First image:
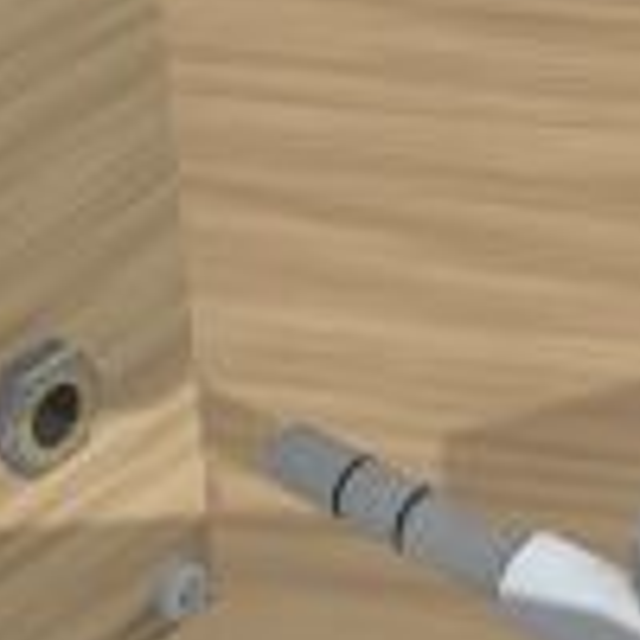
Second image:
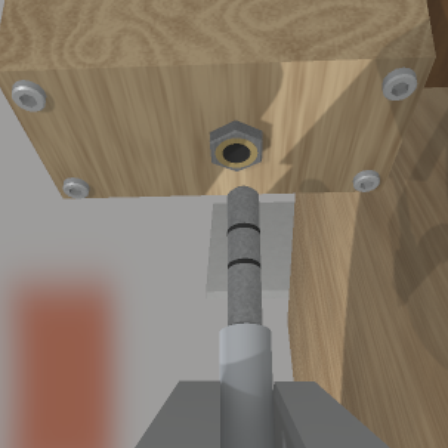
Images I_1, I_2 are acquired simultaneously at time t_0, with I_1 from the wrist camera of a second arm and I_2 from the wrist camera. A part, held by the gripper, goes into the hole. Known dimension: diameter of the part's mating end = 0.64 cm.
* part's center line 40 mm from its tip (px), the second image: (246, 386)
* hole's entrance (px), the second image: (236, 153)
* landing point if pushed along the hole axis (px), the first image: (138, 374)
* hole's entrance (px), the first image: (56, 416)
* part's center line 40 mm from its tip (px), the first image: (617, 627)
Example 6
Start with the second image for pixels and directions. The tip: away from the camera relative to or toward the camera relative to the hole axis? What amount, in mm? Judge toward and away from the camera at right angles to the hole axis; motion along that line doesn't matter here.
toward, 11.1 mm
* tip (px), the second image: (243, 192)
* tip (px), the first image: (283, 449)
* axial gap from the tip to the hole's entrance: 19.0 mm
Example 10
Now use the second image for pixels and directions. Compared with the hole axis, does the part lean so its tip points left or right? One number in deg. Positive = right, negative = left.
0
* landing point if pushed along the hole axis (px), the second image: (242, 117)
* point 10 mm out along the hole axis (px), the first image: (131, 457)
